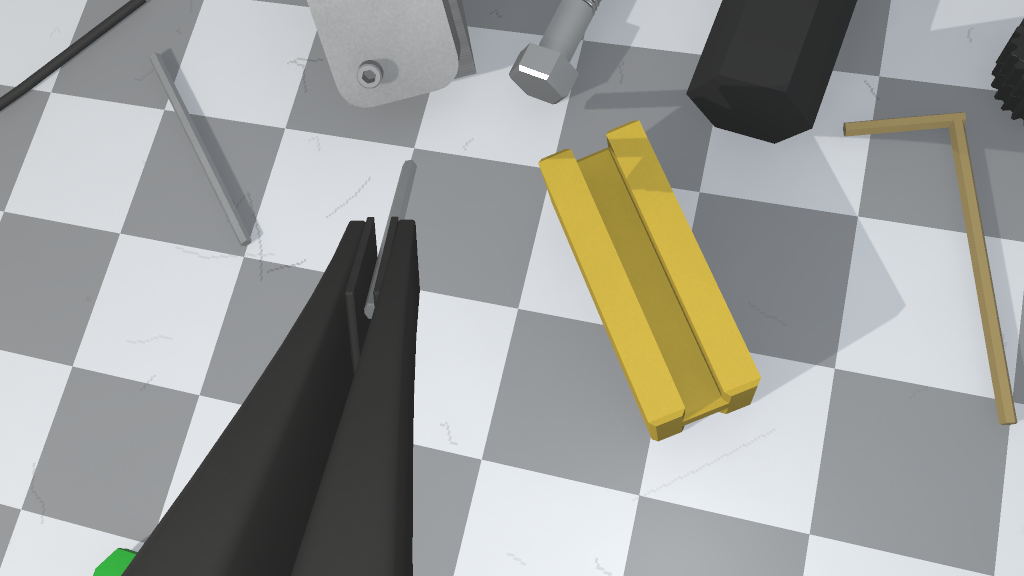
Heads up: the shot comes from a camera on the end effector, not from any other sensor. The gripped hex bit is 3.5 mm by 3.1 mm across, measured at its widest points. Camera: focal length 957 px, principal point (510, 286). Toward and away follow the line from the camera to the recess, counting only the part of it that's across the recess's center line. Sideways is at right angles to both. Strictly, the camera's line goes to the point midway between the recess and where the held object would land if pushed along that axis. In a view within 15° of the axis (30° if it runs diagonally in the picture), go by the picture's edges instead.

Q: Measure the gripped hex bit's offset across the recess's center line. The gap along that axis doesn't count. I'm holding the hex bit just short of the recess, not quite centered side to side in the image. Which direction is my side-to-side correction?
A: Leftward.

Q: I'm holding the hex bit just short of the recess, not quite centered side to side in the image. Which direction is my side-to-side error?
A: Rightward.

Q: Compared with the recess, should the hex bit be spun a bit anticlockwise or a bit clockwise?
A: anticlockwise

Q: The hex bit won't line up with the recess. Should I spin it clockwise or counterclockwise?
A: Spin it 13° counterclockwise.

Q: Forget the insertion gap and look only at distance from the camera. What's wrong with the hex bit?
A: Too far from the camera.

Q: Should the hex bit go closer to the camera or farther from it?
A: Closer

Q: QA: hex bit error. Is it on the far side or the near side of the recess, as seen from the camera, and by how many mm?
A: Far side, 8 mm
